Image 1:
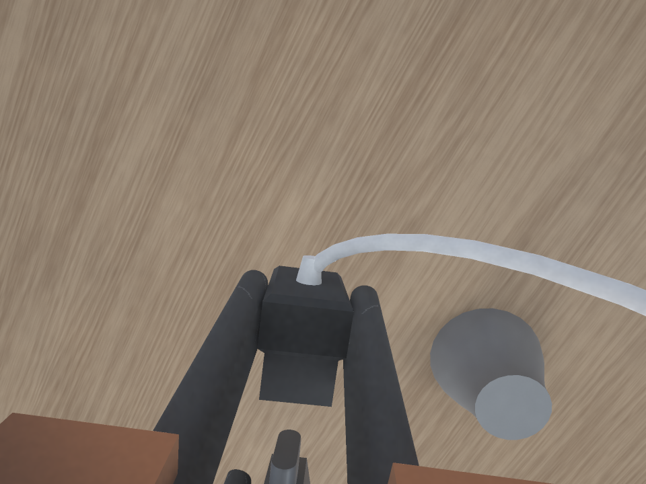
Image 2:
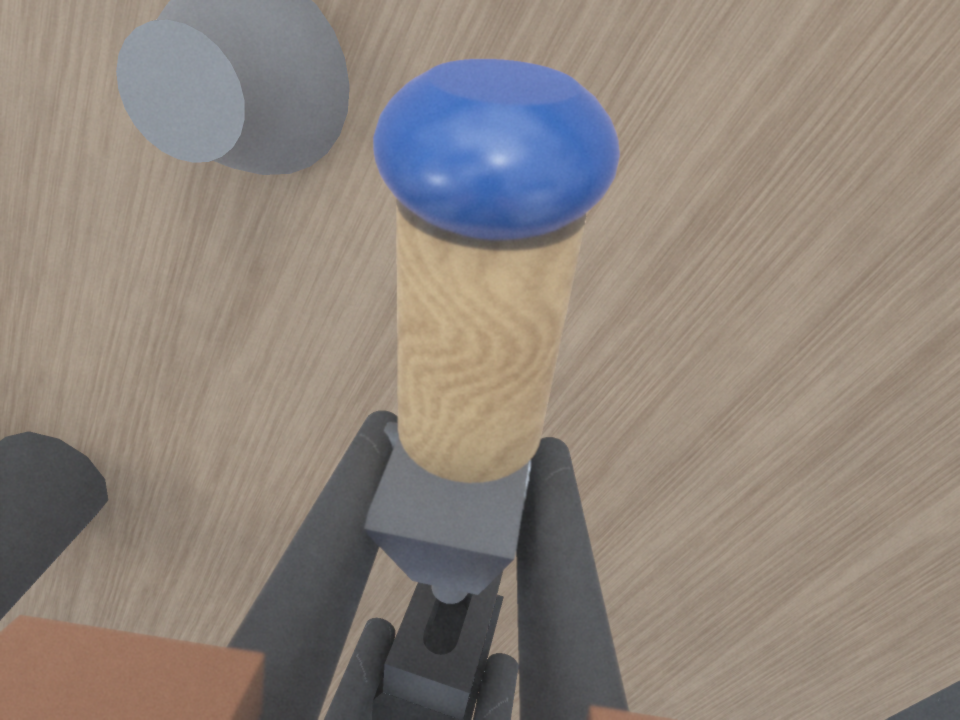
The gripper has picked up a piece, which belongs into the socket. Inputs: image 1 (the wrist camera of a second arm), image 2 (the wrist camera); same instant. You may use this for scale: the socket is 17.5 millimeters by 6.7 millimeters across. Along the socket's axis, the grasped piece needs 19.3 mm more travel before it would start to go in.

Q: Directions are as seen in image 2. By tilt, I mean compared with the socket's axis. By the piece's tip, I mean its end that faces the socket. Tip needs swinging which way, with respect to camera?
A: Toward the camera.
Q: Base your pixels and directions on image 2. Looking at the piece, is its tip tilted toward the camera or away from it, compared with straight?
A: away
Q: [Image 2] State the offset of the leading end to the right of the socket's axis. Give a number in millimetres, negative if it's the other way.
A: -0.2
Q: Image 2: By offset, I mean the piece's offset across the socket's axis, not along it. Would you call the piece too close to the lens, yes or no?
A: Yes
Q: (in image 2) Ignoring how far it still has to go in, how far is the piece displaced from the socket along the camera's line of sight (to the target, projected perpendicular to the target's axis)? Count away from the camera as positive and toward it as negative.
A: -1.9 mm
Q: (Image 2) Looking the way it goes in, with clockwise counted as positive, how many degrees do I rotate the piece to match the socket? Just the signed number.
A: +5.3
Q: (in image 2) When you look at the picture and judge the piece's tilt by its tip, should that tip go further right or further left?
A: The tip should go further left.
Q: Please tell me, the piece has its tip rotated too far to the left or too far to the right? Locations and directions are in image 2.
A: Too far to the right.
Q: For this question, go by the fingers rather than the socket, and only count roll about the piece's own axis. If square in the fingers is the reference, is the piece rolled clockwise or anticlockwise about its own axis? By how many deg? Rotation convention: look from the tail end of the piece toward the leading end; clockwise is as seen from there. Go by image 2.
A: Clockwise, 4.5 deg
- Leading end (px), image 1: [287, 447]
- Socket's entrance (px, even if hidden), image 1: [296, 373]
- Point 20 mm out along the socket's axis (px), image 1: [287, 445]
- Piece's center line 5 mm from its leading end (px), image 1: [285, 466]
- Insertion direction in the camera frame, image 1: [0.13, -0.98, -0.15]
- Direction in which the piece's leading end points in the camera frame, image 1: [0.10, -0.99, -0.11]
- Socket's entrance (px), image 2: [449, 611]
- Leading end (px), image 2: [456, 560]
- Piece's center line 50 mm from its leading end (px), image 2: [480, 324]
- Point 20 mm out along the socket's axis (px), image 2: [460, 549]
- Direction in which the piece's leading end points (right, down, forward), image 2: [-0.08, 0.78, 0.62]
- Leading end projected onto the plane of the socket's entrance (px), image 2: [446, 620]
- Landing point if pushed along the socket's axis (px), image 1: [296, 377]
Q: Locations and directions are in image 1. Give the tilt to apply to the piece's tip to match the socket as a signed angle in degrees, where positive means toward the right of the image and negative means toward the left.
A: +2.0°
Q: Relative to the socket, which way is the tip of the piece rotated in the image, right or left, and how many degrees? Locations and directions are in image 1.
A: Left, 2.0 degrees
